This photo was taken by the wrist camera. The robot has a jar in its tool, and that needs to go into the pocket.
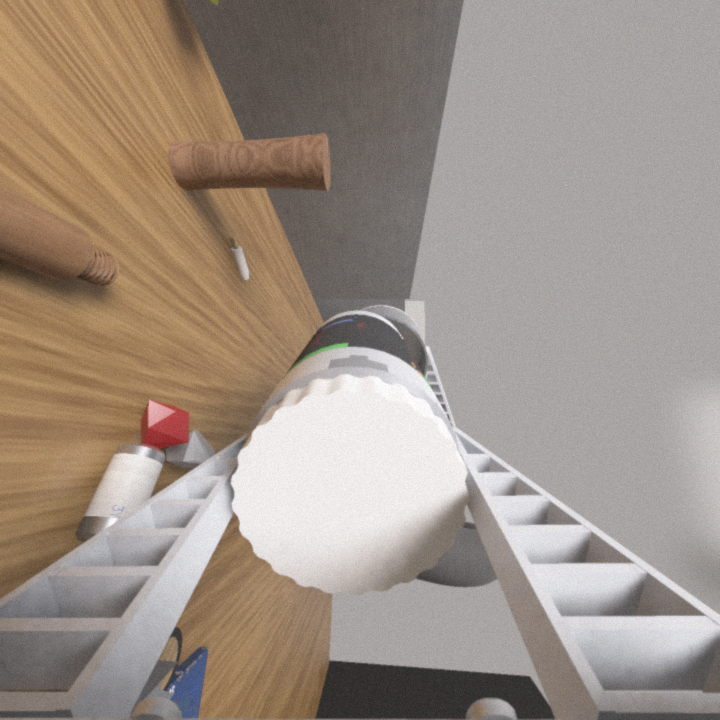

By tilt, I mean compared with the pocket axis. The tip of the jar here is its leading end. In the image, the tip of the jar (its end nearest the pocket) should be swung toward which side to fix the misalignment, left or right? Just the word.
right

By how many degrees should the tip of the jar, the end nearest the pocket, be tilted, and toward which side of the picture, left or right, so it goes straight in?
4° to the right
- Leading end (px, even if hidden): [357, 359]
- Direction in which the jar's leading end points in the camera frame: [0.01, -0.26, 0.96]
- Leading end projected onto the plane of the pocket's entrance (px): [360, 346]
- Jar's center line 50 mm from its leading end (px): [356, 385]
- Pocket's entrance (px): [378, 363]
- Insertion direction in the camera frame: [0.08, -0.34, 0.94]

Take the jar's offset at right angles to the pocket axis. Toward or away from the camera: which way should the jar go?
Away from the camera

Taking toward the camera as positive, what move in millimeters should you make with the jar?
-10.4 mm
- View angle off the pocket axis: 21°
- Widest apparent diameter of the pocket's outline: 93 px
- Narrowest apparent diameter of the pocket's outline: 87 px
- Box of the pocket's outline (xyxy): [332, 318, 425, 404]
